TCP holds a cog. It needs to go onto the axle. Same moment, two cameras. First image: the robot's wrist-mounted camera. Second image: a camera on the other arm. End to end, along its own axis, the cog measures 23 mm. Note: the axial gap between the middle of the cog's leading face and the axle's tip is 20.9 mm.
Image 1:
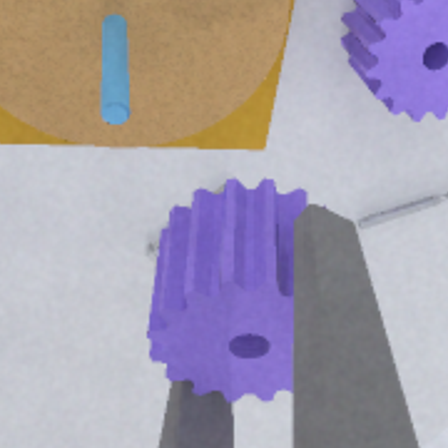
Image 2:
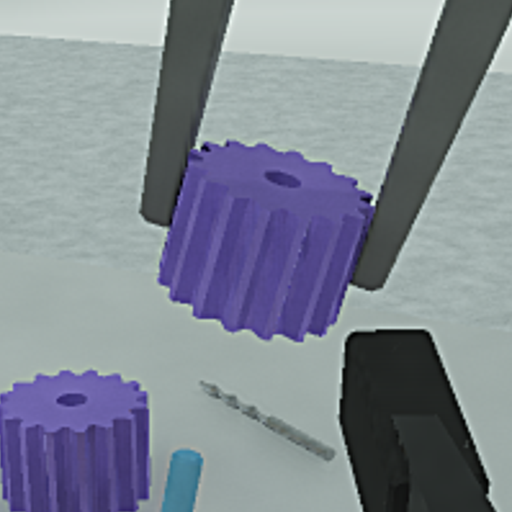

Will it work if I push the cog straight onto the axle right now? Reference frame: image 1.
Not yet. Swing the cog's back end 8.5° right, pivoting on its leading end. Shift the cog 22.4 mm left and 17.9 mm towards the camera. Then guide it straight on.
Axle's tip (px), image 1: (115, 115)
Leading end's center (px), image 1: (250, 243)
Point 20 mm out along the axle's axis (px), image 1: (116, 184)
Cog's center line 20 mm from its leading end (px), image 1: (249, 331)
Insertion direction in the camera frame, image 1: [-0.17, -0.62, 0.76]
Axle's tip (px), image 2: (188, 454)
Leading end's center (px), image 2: (246, 295)
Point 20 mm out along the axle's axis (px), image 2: (209, 344)
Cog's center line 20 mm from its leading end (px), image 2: (277, 194)
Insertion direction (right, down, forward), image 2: [-0.16, 0.90, 0.40]
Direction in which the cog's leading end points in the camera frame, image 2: [-0.23, 0.83, 0.51]
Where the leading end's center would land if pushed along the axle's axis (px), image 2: (225, 400)
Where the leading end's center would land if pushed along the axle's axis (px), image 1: (235, 172)
